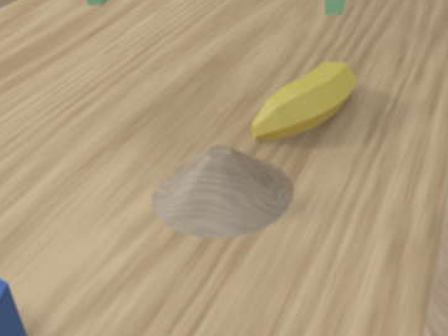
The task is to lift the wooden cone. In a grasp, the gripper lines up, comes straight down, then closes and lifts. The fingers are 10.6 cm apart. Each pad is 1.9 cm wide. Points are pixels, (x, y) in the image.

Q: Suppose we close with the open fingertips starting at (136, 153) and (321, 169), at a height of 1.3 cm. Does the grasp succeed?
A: No.
